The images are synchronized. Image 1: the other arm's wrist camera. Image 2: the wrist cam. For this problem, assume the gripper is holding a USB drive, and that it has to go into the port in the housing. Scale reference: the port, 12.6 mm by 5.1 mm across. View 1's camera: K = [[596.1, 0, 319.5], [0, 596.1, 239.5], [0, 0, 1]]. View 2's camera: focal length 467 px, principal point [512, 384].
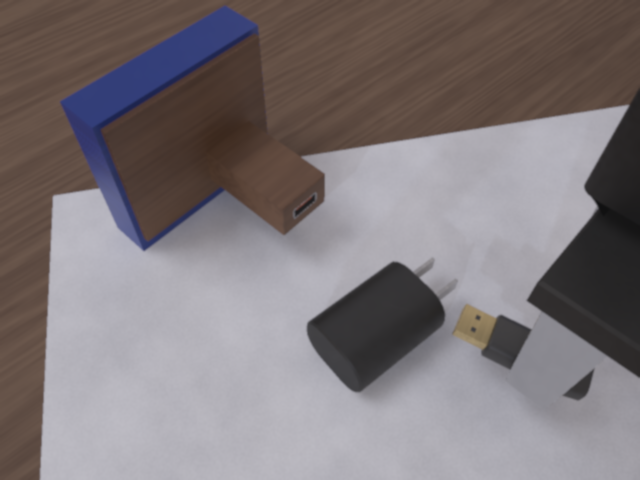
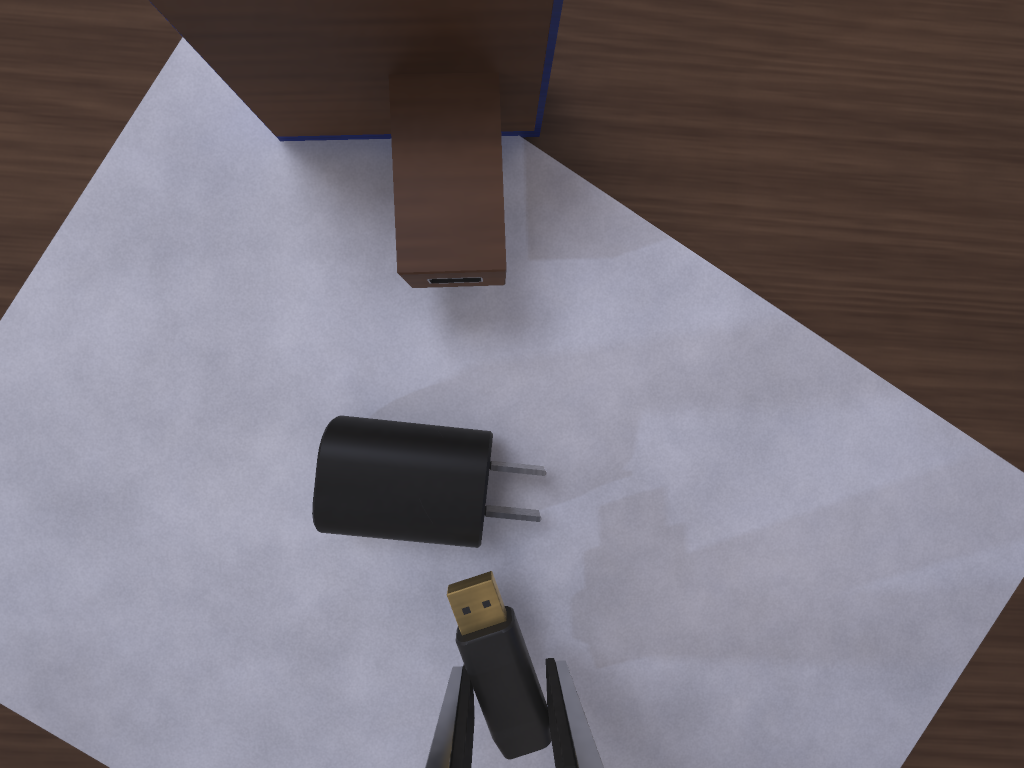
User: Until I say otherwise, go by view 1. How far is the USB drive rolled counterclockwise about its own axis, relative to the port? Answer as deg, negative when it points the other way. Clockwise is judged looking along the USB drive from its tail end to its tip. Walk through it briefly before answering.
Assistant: Across its tip, its midline runs from [453, 332] to [464, 305]
Matched to the port, that would run from [453, 332] to [464, 305]
So it's rolled about 0°
So: 0
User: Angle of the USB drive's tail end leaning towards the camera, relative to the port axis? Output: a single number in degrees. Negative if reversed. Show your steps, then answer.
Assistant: If it were straight, the USB drive would be seen about 82° from end-on
It's seen about 96° from end-on
Its tail end leans 96 - 82 = 14° away from the camera, so its tip points towards the camera
So: -14
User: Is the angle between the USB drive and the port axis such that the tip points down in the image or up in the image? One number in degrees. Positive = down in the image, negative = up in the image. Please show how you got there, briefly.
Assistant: Tip at [459, 318]
30 mm back along its center line: [537, 357]
If it were straight, that would be at [532, 372]
The difference has a component of 15.3 px up in the image
At about 2.9 px/mm, that's 15.3 / 2.9 = 5.3 mm
Its tail end leans asin(5.3 / 30) = 10° that way, so its tip points down in the image
So: 10
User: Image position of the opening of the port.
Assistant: [305, 205]
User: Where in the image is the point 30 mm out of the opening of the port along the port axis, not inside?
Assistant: [361, 246]
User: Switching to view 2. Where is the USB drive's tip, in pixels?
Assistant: [469, 582]
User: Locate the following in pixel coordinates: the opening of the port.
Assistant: [455, 280]
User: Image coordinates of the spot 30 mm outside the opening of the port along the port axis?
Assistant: [460, 401]
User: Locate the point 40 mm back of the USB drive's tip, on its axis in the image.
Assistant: [517, 714]
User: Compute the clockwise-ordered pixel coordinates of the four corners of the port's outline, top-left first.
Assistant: [428, 279], [480, 277], [481, 281], [431, 283]
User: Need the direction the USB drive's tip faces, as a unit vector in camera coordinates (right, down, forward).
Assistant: [-0.31, -0.94, -0.15]
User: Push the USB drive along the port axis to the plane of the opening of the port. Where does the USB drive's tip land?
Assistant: [457, 281]
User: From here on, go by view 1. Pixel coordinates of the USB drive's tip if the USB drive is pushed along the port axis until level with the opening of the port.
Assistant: [305, 206]
